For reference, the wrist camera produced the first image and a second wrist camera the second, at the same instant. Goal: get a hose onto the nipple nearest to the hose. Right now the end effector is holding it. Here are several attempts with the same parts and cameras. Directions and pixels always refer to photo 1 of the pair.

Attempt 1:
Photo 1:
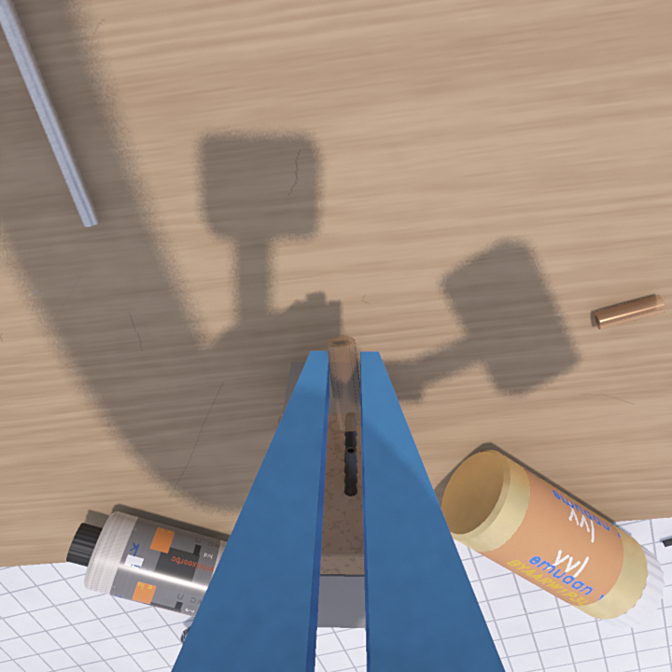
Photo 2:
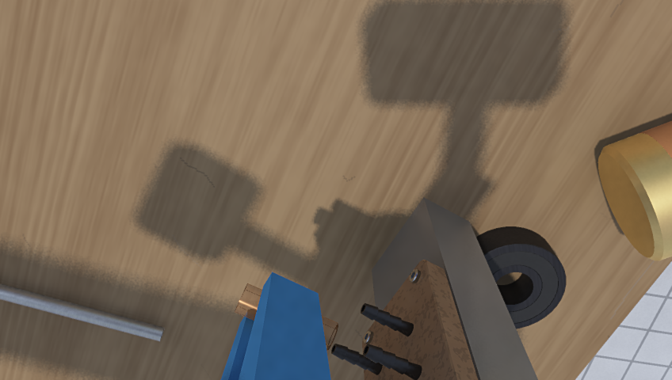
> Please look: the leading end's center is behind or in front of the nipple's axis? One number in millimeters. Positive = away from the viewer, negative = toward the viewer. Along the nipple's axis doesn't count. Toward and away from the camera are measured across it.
-1.1
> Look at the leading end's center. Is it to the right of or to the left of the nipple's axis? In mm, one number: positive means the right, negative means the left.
0.1
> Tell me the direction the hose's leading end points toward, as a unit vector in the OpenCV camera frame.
[0.12, 0.93, 0.35]

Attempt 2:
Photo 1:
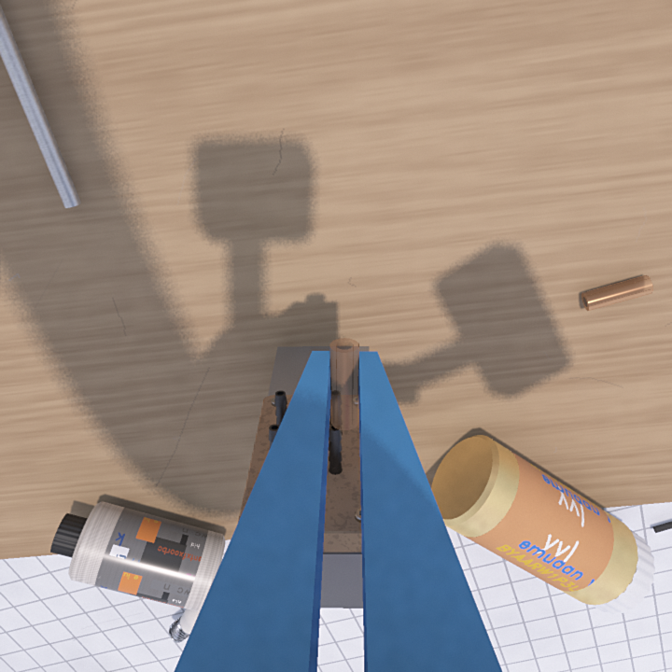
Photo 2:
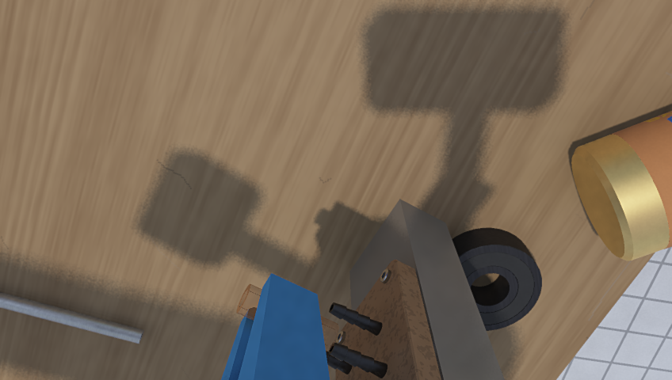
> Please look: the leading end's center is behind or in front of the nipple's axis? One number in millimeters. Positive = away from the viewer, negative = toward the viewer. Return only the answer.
0.1
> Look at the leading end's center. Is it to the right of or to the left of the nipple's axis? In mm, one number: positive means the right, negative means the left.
3.0
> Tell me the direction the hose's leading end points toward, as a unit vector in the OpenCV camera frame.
[0.01, 0.88, 0.48]

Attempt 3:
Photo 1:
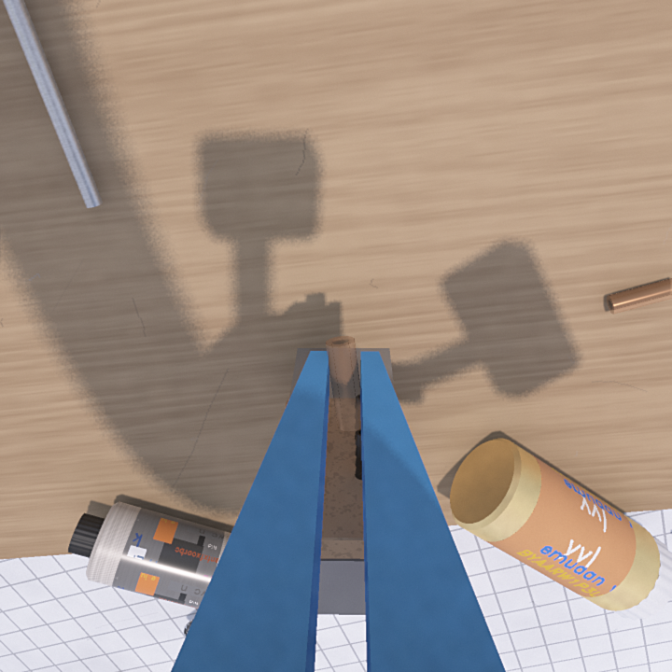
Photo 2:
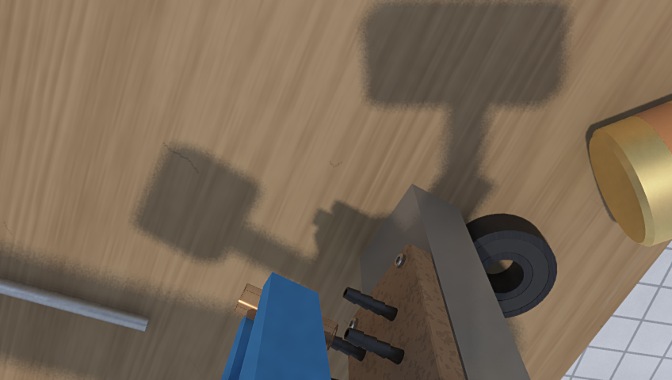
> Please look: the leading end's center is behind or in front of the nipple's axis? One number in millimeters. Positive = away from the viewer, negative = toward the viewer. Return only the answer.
0.0
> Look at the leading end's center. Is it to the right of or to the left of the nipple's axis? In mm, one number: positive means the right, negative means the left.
-3.1
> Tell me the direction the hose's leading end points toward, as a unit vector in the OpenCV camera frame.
[0.13, 0.93, 0.34]

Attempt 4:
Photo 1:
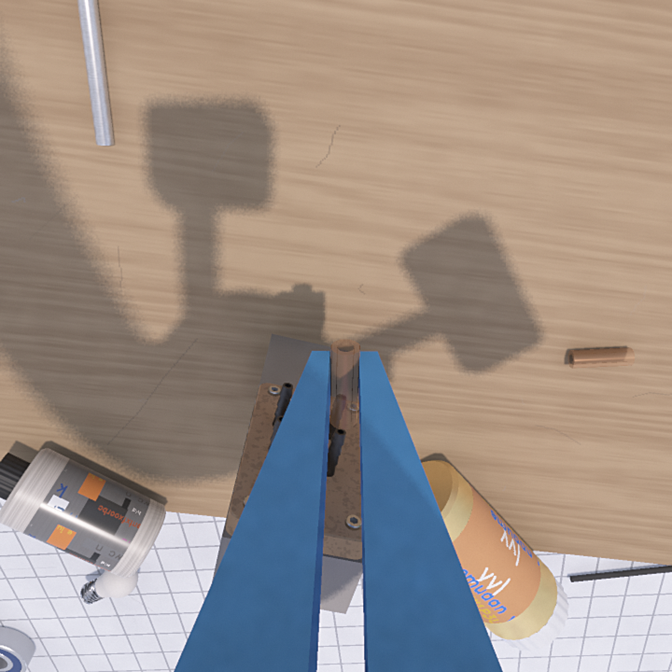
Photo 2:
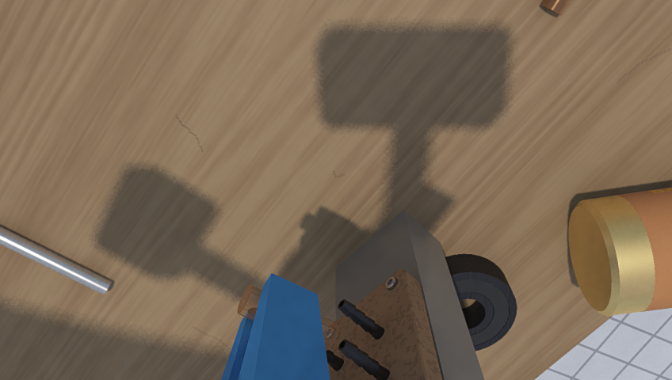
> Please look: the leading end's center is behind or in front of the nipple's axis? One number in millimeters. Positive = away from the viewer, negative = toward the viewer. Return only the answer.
0.1
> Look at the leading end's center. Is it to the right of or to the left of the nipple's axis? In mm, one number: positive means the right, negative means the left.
-0.2
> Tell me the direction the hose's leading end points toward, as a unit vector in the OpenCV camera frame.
[-0.02, 0.85, 0.53]
